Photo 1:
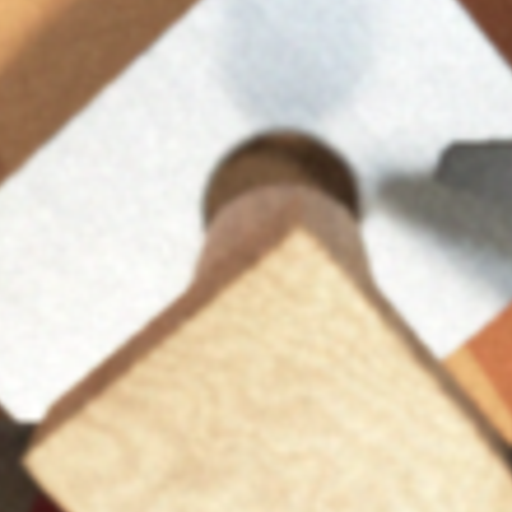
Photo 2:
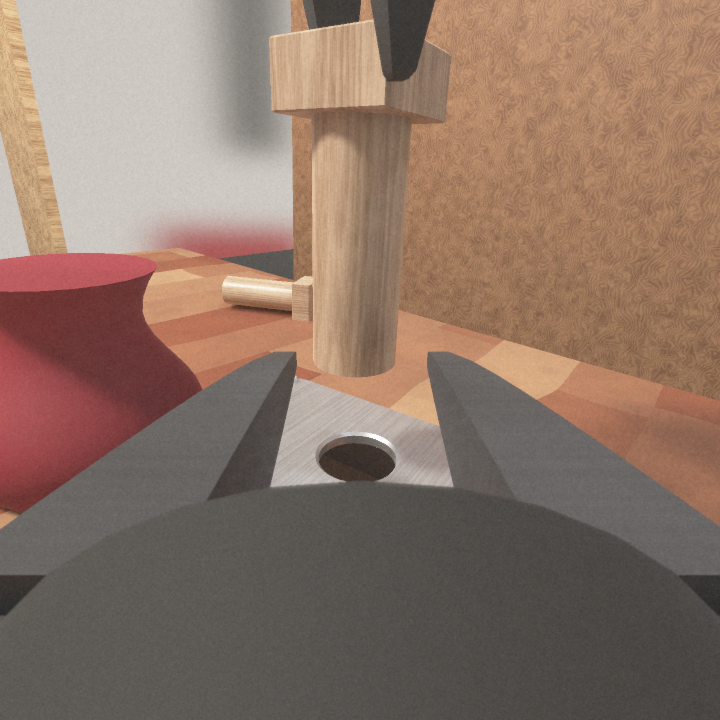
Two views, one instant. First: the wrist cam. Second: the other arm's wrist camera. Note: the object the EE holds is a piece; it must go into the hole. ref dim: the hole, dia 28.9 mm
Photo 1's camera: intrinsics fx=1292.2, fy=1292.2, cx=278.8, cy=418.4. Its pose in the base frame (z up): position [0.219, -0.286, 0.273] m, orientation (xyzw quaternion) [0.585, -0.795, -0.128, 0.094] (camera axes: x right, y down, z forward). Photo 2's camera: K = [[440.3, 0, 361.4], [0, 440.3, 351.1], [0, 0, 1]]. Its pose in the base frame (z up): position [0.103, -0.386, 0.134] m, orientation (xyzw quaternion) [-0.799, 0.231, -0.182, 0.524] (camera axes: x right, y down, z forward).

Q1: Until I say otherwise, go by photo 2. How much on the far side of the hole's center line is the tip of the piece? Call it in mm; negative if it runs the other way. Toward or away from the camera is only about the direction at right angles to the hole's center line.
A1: -1.1
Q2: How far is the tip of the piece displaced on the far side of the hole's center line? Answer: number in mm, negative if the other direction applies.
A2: -1.1
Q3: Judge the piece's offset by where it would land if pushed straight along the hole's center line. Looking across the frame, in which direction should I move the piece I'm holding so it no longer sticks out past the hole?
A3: To the right.
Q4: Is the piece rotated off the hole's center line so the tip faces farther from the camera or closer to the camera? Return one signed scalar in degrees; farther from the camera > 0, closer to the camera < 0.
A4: -0.3
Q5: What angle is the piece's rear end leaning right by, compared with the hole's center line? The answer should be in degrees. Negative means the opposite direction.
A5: -0.7
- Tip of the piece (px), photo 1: [284, 272]
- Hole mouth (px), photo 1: [282, 212]
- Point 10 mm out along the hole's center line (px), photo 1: [282, 221]
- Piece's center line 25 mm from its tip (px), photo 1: [282, 311]
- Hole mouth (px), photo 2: [357, 455]
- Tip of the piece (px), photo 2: [354, 359]
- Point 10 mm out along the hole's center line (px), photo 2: [358, 431]
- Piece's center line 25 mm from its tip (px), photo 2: [356, 286]
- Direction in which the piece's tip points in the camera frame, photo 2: [-0.04, 0.92, 0.38]
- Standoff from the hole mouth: 38.8 mm
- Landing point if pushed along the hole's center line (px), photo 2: [349, 456]
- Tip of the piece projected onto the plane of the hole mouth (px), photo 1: [283, 228]
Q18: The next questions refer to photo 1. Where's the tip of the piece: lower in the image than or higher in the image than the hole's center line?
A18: Lower
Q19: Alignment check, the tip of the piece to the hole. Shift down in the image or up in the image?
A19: Up
